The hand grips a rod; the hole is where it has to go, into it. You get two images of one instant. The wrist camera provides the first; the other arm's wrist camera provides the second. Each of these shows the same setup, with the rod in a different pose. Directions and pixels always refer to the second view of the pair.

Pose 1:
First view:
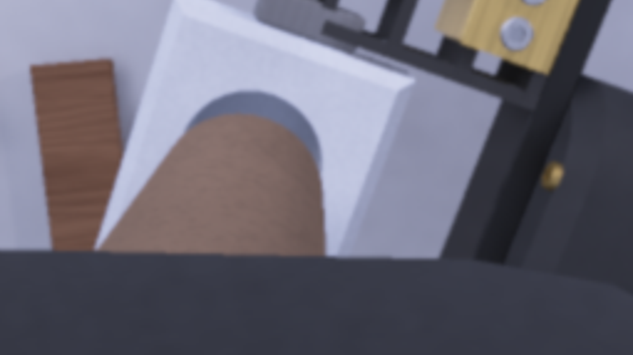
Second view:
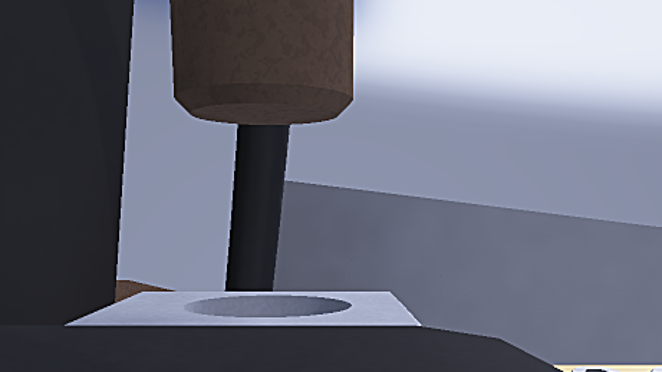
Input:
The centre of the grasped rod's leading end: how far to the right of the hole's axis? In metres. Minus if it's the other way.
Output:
0.0000

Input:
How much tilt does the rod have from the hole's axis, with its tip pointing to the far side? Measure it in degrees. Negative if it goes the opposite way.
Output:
0

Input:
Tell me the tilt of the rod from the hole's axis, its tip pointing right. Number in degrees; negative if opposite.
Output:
0
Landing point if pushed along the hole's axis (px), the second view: (268, 305)
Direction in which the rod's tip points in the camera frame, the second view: [0.00, 0.98, 0.22]
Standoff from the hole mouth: 0.0270 m

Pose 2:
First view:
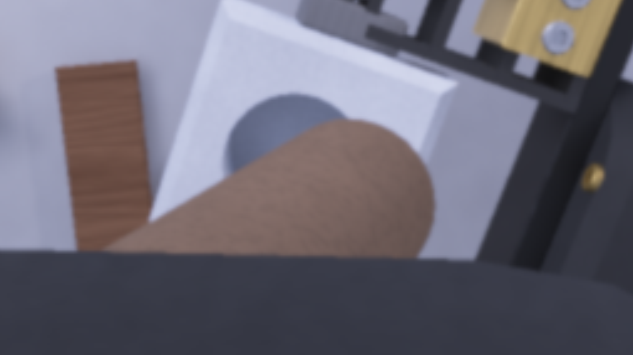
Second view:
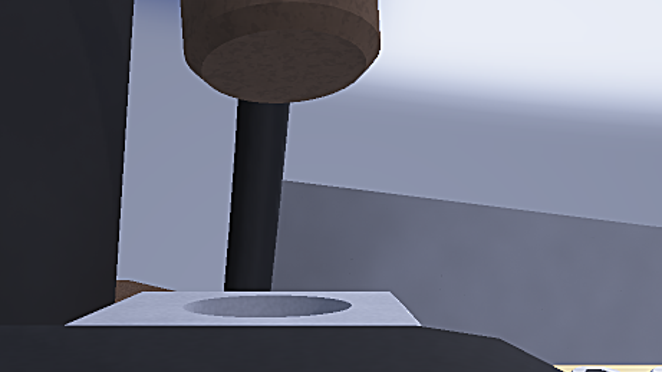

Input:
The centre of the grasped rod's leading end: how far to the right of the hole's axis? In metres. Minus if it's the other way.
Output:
0.0027

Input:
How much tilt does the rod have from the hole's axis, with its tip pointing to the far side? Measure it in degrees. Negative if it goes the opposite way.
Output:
-13

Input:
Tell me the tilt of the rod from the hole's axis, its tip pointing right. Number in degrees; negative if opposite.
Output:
3
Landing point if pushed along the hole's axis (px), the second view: (287, 313)
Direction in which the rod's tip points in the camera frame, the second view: [0.07, 1.00, 0.00]
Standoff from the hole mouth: 0.0311 m

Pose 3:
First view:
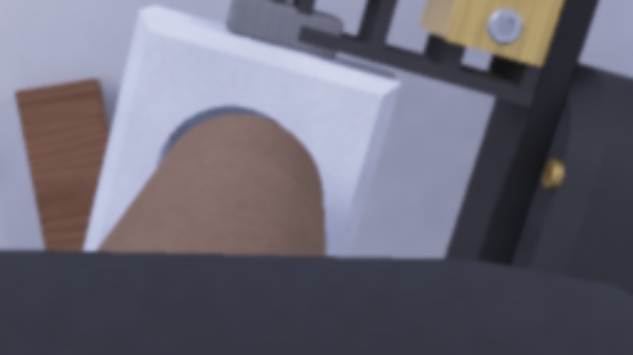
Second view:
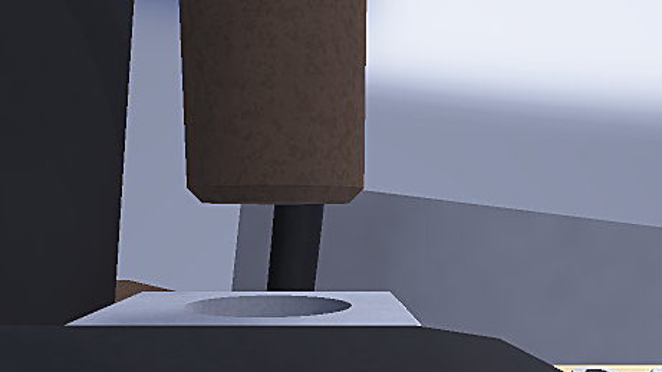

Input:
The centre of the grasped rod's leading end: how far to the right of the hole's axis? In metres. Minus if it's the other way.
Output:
0.0014

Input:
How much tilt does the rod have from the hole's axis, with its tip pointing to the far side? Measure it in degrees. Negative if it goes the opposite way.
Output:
0

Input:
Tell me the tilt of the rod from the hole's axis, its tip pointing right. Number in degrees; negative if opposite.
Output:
0
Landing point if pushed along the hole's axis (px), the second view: (277, 306)
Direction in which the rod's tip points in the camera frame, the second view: [0.00, 0.98, 0.22]
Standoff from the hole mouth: 0.0148 m

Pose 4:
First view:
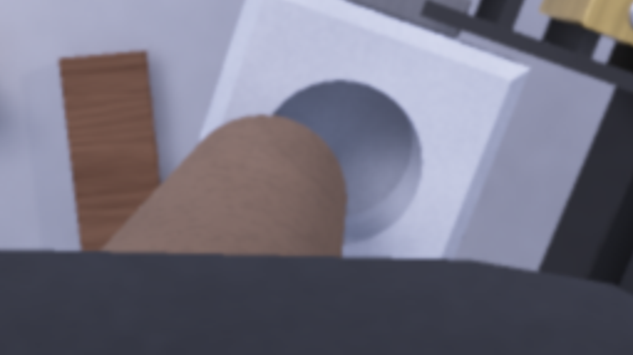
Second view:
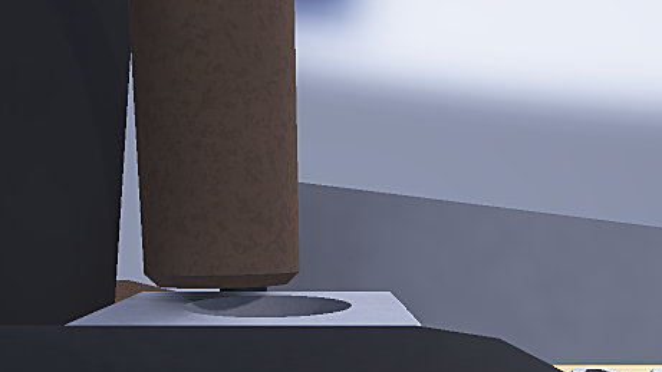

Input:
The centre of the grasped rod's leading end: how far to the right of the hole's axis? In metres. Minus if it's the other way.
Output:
-0.0069

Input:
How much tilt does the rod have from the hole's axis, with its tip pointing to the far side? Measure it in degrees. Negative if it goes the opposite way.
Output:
-3

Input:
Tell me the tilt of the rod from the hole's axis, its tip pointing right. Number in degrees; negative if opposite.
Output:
0
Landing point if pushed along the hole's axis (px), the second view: (223, 297)
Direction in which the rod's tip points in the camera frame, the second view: [0.01, 0.99, 0.17]
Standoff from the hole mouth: 0.0021 m

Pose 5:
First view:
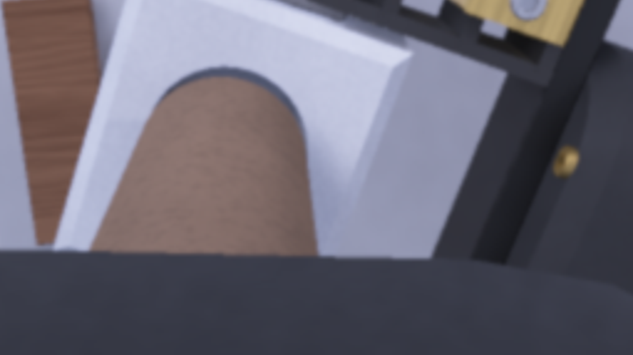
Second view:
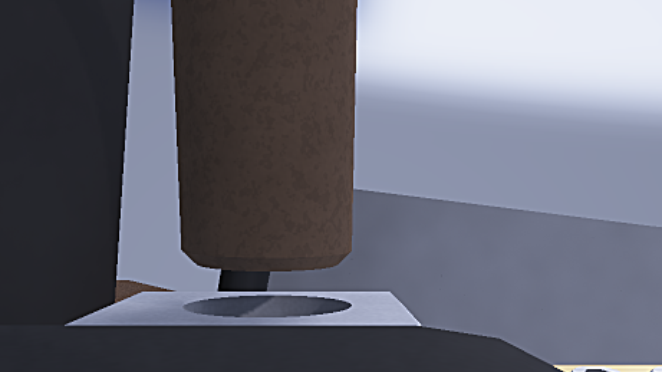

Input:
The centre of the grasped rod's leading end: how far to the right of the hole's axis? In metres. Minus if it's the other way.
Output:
0.0000

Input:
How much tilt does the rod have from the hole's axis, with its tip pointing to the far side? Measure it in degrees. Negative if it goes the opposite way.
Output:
2

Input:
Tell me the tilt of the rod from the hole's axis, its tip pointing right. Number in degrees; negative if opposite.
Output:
0
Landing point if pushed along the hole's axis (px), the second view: (268, 304)
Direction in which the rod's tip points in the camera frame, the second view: [-0.01, 0.97, 0.25]
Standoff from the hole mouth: 0.0062 m
